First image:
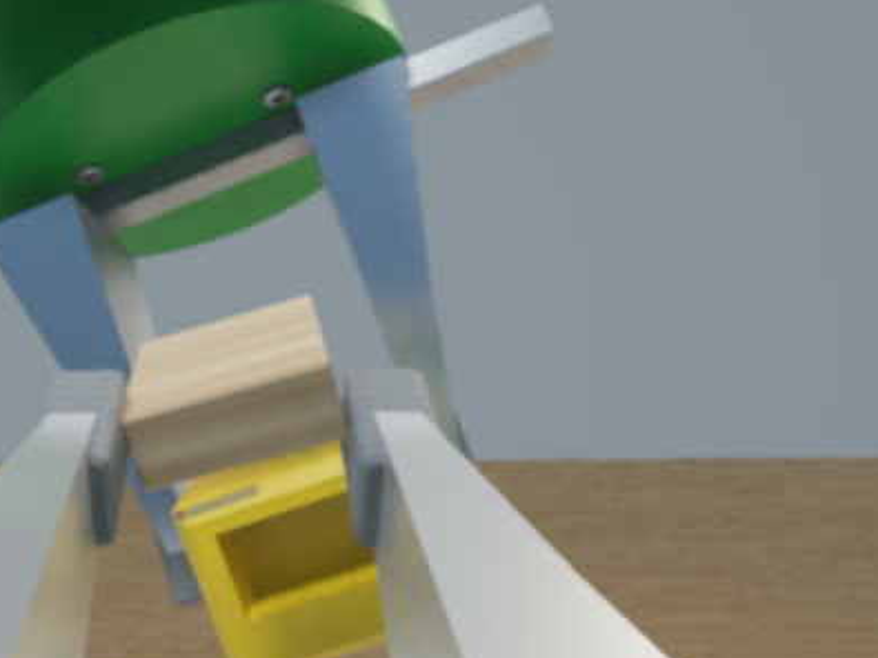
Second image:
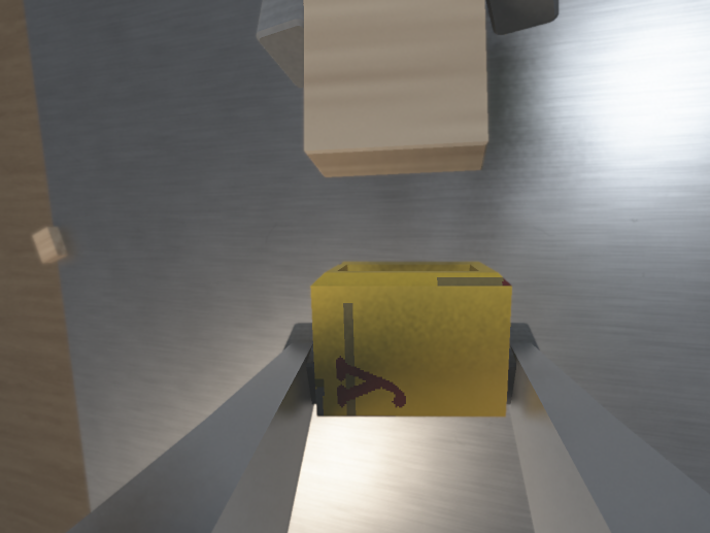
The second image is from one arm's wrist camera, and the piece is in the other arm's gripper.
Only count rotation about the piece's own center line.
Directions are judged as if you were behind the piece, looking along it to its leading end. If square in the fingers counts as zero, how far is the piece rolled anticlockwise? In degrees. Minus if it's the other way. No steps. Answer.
17
